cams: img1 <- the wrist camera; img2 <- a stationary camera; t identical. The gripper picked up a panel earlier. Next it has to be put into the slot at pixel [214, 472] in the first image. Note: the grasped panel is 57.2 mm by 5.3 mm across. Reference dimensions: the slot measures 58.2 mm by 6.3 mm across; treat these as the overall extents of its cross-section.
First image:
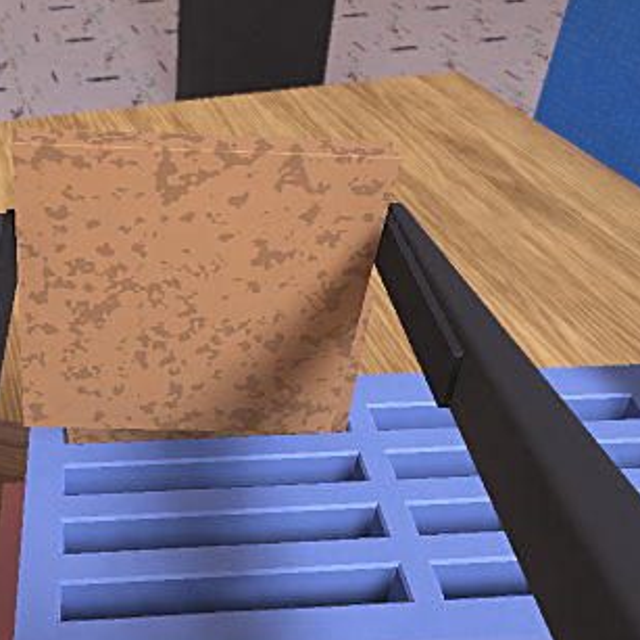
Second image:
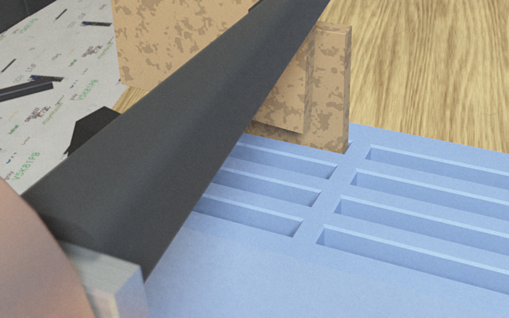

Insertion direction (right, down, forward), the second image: [0.05, 0.82, 0.57]
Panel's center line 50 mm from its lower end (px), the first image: (202,192)
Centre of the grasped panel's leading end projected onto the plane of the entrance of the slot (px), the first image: (175,460)
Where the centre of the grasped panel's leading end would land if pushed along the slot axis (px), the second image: (215,137)
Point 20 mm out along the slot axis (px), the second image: (228,86)
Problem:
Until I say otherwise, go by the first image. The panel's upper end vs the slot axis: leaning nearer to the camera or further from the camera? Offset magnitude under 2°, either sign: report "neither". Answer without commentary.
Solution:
neither
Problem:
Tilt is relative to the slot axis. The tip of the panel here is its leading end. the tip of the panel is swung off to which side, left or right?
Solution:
left
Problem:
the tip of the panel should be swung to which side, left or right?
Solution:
right
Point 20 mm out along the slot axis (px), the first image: (220,398)
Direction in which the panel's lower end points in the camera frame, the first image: [-0.06, 0.84, 0.54]
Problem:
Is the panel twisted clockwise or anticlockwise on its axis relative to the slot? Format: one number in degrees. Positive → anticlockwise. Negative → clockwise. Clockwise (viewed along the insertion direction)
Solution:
-2
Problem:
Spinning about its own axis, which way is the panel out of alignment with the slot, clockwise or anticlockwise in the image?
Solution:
It's out clockwise.
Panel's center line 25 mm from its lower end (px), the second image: (208,20)
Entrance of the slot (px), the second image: (232,149)
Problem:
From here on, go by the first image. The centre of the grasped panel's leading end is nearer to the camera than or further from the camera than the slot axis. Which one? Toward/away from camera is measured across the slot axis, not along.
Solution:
Further
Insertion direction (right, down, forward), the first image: [-0.01, 0.84, 0.55]
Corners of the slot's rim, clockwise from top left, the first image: (64,466), (357,452), (366,478), (63,493)
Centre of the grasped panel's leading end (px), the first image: (177,419)
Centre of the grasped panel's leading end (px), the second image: (212,103)
